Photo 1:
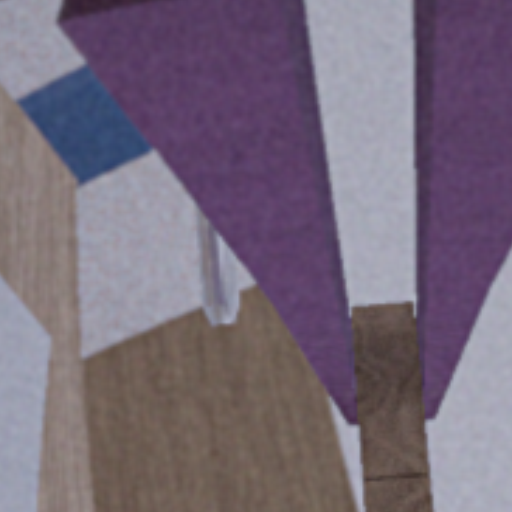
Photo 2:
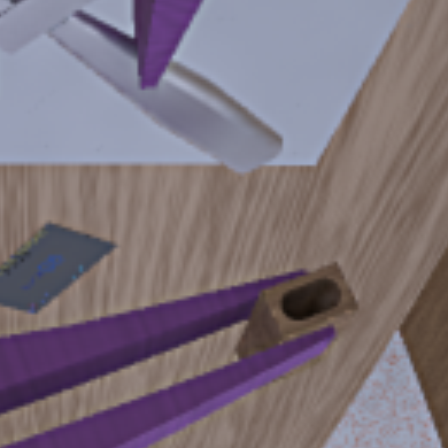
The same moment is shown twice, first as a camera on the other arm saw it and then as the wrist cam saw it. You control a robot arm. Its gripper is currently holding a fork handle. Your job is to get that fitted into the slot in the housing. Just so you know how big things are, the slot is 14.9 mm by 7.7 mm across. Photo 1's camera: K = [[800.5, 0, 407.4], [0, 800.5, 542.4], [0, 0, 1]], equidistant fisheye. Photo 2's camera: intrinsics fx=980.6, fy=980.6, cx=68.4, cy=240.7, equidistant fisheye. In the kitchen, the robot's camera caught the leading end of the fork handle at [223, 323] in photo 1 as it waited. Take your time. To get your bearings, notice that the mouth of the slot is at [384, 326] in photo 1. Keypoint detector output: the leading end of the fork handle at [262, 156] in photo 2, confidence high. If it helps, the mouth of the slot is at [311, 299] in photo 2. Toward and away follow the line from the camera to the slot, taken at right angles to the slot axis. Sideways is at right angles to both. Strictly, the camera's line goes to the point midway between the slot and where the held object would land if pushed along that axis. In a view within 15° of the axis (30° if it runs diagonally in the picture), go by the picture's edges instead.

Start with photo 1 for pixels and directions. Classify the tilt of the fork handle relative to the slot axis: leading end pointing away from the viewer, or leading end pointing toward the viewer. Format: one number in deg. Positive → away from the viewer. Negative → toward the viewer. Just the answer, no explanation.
31

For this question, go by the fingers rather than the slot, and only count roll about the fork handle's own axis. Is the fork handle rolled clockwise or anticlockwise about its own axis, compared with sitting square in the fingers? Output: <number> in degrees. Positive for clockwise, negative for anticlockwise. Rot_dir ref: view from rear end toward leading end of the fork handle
-18

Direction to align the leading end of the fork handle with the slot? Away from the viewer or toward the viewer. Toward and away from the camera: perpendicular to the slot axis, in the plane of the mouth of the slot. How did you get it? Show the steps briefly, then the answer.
Photo 1: leading end at [223, 323], slot at [384, 326]
Photo 2: leading end at [262, 156], slot at [311, 299]
Let g be the gap along the axis, d the offset away from photo 1's camera, and s the offset to the right in photo 1
s ≈ -34.0 mm
In photo 1 it looks 4.0 mm out along the axis: 0.87 g - 0.49 d - 0.06 s = 4.0
In photo 2 it looks 22.6 mm out along the axis: 0.38 g + 0.81 d - 0.45 s = 22.6
Solving: g = 5.8 mm, d = 6.3 mm
Answer: Toward

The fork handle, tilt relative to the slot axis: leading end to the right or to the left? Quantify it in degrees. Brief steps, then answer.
Leading end at [223, 323]
10 mm back along its center line: [219, 278]
If it were straight, that would be at [223, 285]
The difference has a component of 2.3 px to the left
At about 4.55 px/mm, that's 2.3 / 4.55 = 0.5 mm
Its rear end leans asin(0.5 / 10) = 3° that way, so its leading end points to the right
Answer: Right, 3°
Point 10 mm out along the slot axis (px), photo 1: [381, 286]
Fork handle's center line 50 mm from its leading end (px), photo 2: [174, 95]
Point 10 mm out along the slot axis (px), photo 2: [320, 284]
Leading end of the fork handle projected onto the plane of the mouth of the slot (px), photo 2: [258, 167]
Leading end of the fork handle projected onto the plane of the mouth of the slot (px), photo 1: [222, 347]

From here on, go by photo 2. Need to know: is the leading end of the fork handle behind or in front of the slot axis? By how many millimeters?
Behind, 25.5 mm

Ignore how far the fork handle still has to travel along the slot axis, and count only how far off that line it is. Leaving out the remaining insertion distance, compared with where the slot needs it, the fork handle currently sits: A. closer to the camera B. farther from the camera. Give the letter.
B

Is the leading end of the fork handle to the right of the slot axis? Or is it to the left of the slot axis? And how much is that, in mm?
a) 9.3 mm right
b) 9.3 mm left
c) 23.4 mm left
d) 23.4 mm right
c
